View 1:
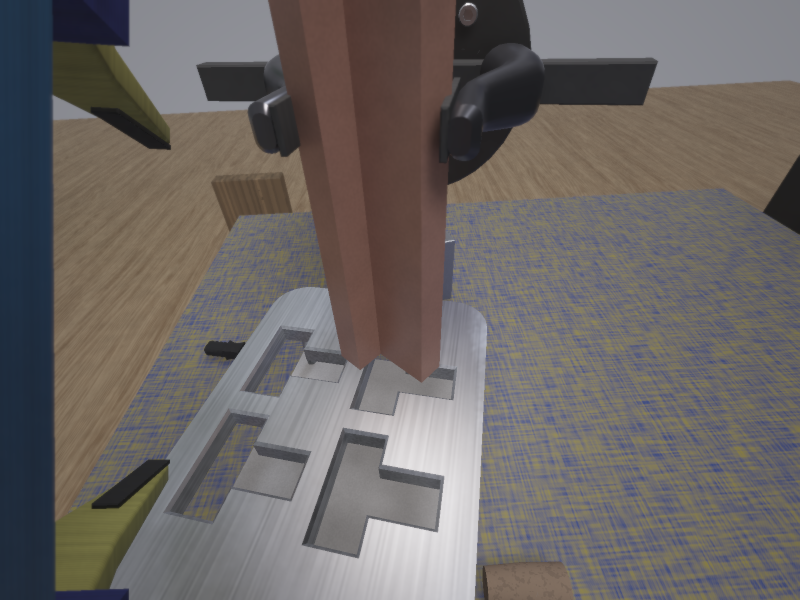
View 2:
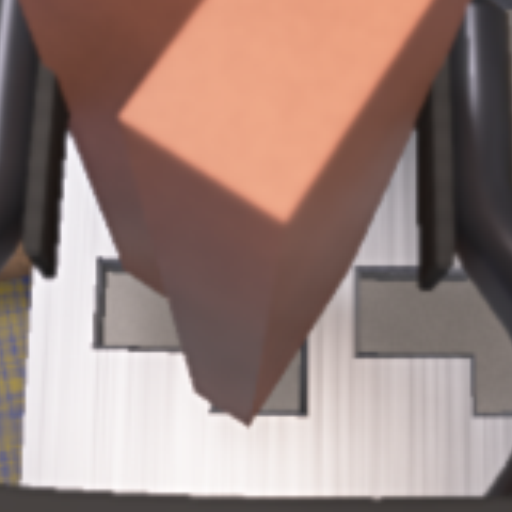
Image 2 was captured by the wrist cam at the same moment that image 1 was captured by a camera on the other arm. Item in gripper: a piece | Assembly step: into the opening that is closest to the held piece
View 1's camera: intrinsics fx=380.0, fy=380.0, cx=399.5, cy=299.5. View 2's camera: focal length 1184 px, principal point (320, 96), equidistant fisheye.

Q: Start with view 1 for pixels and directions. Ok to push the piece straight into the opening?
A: Not yet. Turn the piece 31.4° anticlockwise, as seen from its upper end. Shift the piece 0.29 cm to the right. Then slide it straight in.
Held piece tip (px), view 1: (399, 352)
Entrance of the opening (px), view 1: (408, 376)
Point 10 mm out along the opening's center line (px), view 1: (407, 358)
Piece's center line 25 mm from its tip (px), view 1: (396, 298)
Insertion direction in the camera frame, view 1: [0.04, 0.76, 0.65]
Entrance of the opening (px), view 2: (201, 306)
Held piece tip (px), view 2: (219, 297)
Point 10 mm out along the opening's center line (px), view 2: (199, 295)
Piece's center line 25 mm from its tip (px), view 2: (218, 261)
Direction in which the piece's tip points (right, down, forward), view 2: [-0.07, 0.35, 0.93]
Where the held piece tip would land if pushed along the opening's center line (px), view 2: (220, 310)
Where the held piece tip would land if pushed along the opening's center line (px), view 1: (400, 373)
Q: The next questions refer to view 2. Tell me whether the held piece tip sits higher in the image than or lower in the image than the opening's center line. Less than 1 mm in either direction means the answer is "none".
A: none
